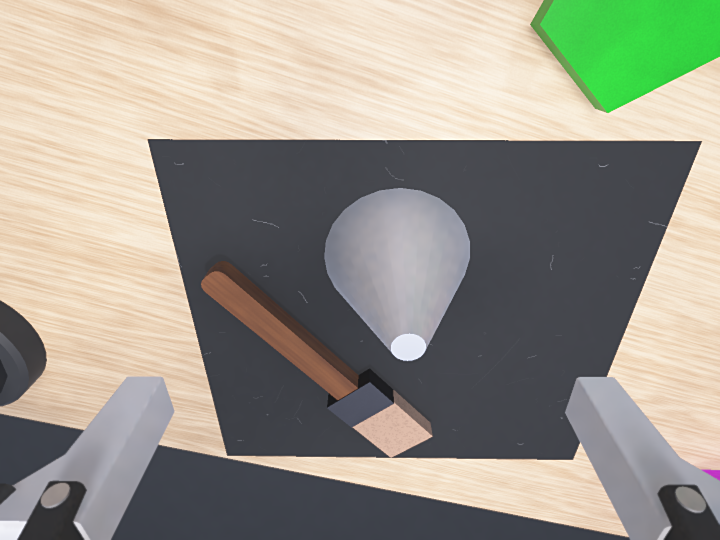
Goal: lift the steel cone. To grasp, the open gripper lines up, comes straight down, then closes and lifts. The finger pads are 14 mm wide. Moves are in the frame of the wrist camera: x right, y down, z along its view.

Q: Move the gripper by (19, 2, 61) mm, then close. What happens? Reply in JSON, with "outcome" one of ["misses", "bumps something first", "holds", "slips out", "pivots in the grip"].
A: {"outcome": "misses"}

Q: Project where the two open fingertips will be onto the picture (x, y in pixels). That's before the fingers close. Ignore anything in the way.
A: (281, 356) and (541, 356)

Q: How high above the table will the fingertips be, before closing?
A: 82 mm

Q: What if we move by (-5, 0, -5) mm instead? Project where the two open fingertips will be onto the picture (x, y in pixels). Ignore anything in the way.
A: (139, 401) and (560, 402)

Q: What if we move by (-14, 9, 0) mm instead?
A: (118, 428) and (518, 429)

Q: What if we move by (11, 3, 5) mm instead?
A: (218, 400) and (601, 401)

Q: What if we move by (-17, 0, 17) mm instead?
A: (140, 379) and (487, 379)

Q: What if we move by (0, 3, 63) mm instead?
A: (237, 358) and (494, 358)

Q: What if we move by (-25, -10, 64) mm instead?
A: (178, 325) and (433, 324)

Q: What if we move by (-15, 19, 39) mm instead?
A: (177, 415) and (473, 415)
